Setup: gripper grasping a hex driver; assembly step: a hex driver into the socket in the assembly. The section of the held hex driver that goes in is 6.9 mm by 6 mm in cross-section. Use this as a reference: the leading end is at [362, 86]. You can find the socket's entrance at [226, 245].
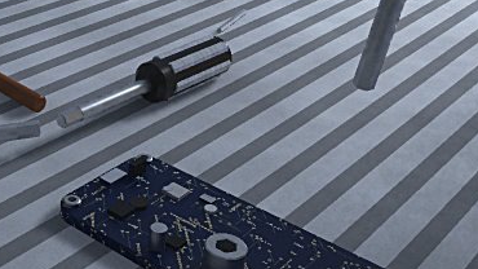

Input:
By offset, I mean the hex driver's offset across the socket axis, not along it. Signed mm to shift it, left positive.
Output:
31 mm

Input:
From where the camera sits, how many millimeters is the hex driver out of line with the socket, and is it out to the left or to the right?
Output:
31 mm, to the right
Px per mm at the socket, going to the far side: 1.9

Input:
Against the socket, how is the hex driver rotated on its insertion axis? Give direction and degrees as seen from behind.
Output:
Anticlockwise 15°

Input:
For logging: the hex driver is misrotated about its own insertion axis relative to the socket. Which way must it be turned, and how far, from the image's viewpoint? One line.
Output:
clockwise 15 degrees

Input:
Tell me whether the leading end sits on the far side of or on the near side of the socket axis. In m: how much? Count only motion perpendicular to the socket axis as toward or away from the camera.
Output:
0.032 m to the far side

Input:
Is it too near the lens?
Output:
No
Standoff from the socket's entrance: 0.049 m

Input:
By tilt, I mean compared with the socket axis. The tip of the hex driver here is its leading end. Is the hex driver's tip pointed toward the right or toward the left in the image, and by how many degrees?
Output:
Toward the left, 5°

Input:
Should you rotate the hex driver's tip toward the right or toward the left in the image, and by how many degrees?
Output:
Toward the right, 5°
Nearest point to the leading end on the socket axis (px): [248, 111]
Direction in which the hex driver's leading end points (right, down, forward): [-0.12, 0.84, 0.53]
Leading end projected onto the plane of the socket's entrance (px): [331, 213]
